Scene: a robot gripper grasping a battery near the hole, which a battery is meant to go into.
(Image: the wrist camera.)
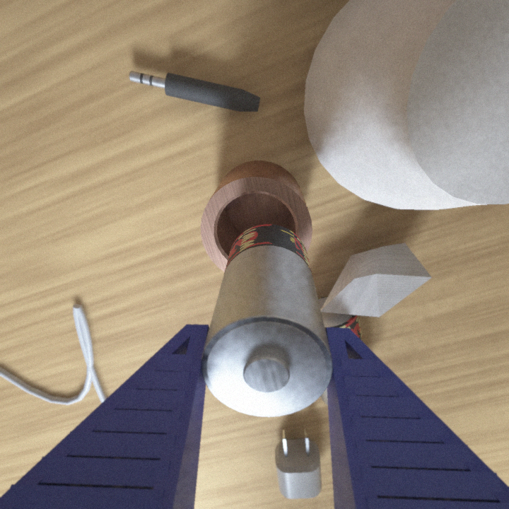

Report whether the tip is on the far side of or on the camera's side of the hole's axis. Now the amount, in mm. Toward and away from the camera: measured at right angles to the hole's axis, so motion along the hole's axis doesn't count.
far side, 6.4 mm
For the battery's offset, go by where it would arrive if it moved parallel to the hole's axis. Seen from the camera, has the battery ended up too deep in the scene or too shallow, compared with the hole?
Too deep
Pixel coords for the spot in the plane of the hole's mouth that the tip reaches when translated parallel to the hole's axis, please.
(268, 250)
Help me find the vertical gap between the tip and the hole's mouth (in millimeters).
8.4 mm
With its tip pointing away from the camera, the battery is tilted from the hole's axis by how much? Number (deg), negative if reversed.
0
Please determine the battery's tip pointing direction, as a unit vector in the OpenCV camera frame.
[0.03, -0.42, 0.91]
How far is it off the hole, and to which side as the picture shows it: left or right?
4.6 mm to the right
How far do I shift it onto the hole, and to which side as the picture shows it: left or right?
4.6 mm to the left
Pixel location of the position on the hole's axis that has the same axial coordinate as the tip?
(255, 242)
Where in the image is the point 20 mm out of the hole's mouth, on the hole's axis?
(253, 257)
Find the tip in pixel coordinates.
(268, 260)
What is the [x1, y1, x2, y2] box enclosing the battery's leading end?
[229, 224, 307, 294]
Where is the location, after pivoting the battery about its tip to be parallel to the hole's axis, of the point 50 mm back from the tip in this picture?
(267, 370)
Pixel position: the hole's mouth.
(256, 233)
